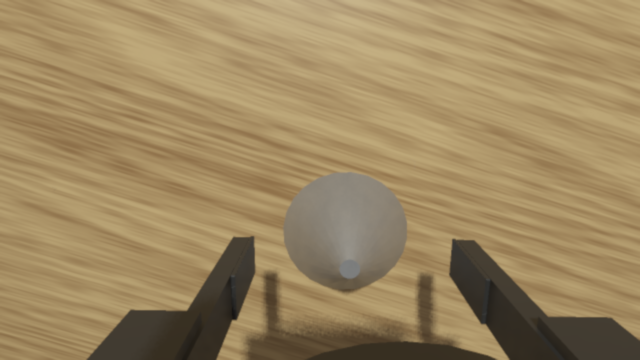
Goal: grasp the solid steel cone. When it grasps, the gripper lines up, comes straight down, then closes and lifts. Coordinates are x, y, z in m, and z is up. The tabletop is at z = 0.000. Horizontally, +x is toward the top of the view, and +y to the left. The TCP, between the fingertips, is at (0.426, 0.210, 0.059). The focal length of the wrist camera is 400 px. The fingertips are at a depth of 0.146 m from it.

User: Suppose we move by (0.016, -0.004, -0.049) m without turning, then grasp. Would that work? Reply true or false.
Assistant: false

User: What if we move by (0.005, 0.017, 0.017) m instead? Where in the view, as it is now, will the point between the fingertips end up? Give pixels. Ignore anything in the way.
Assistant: (302, 261)

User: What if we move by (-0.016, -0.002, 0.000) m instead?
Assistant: (358, 296)

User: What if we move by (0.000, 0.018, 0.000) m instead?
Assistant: (301, 255)
